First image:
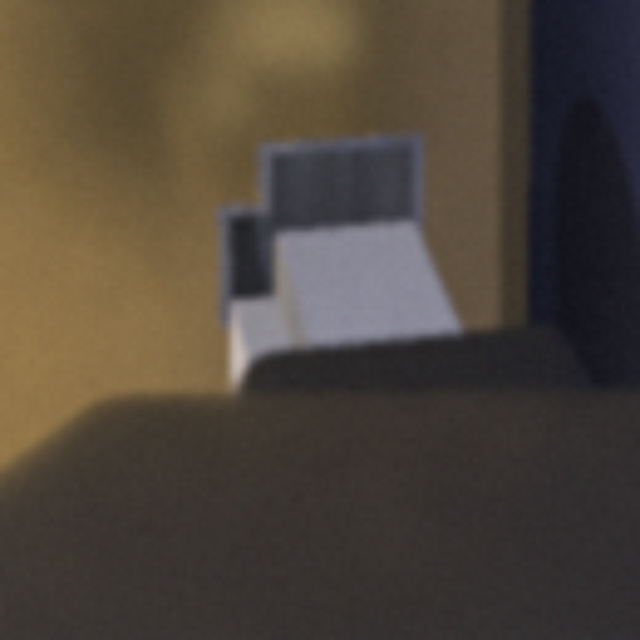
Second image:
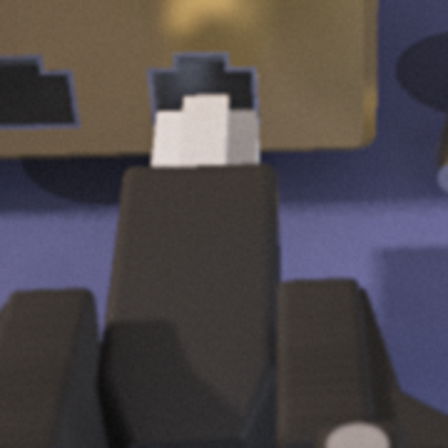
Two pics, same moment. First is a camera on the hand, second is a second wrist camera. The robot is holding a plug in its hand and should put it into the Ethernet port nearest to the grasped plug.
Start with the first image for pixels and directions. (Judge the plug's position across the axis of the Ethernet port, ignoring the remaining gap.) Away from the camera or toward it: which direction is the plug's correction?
Away from the camera.
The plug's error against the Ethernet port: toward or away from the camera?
Toward
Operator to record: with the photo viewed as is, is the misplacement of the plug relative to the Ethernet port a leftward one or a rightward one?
Leftward
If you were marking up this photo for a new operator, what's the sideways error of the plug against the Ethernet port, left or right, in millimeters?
Left, 0.9 mm
